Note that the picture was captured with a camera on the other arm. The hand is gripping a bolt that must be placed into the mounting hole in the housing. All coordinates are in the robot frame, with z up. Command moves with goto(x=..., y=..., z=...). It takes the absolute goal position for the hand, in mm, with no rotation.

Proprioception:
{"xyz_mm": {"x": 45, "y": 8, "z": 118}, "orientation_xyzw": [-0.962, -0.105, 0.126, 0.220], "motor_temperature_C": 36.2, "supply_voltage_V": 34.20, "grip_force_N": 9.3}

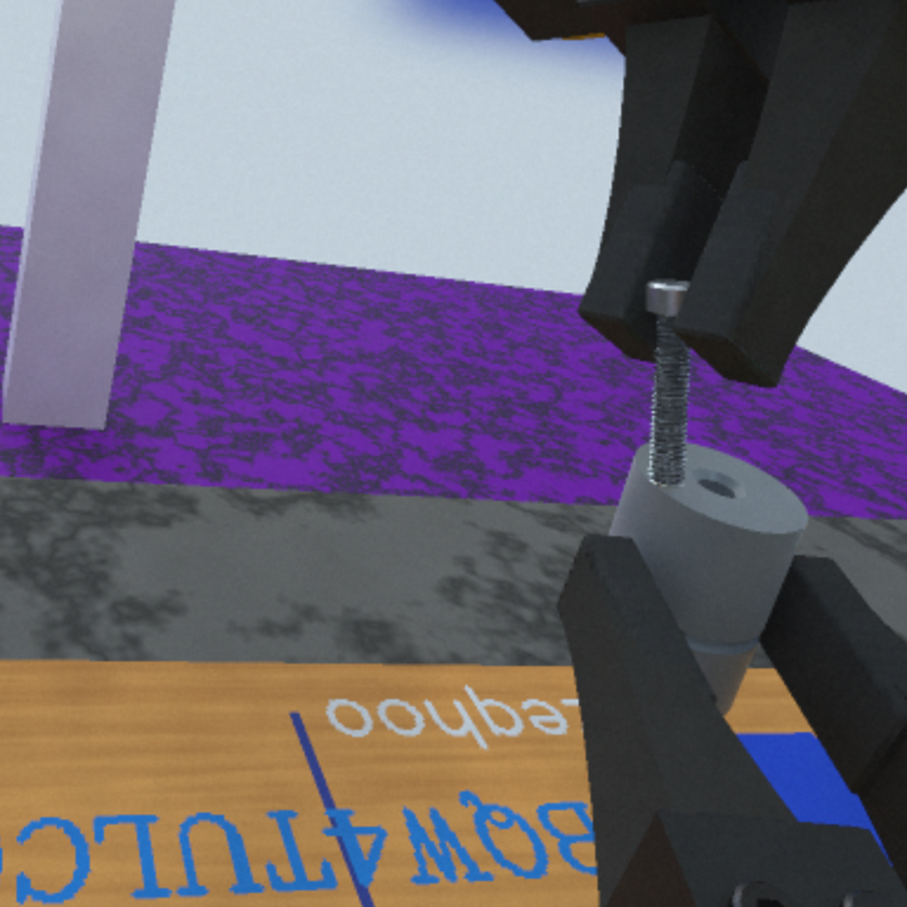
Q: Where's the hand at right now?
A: {"x": 45, "y": 8, "z": 118}
